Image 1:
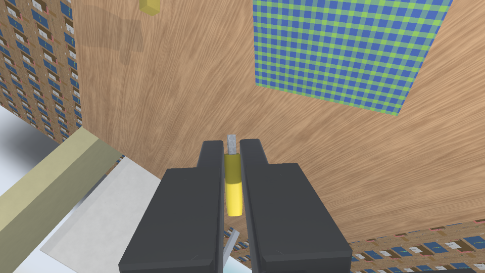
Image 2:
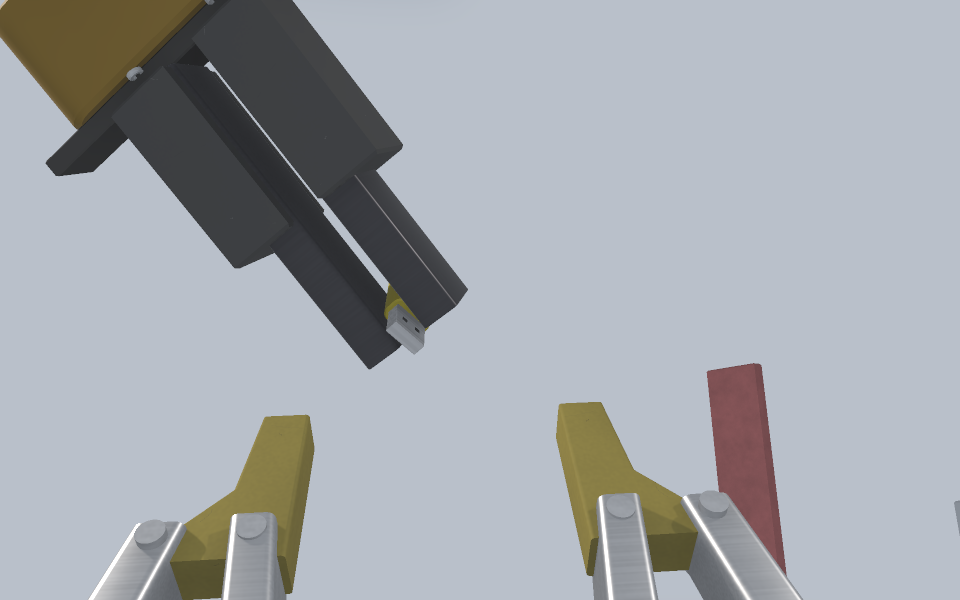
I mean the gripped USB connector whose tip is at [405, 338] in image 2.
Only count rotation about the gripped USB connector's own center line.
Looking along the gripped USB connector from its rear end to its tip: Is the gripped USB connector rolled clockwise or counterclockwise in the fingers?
clockwise
